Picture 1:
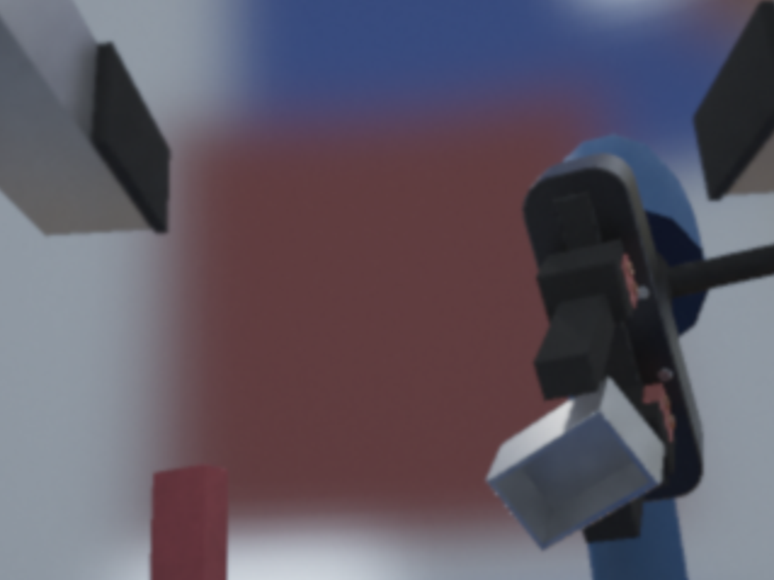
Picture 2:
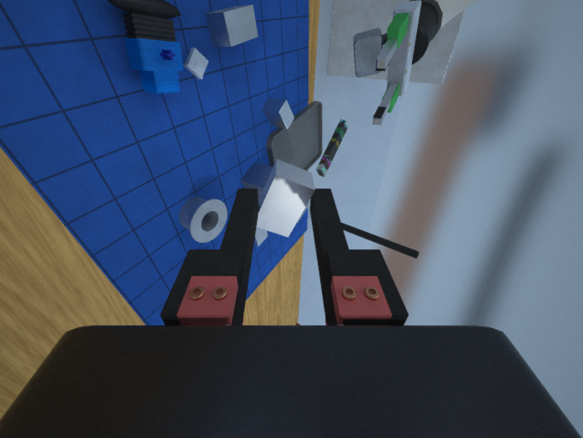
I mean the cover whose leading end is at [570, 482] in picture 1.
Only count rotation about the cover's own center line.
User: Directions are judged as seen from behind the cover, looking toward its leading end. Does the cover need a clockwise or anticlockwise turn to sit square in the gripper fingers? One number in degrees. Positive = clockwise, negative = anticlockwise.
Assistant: -23.1

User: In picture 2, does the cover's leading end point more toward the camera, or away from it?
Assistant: Away
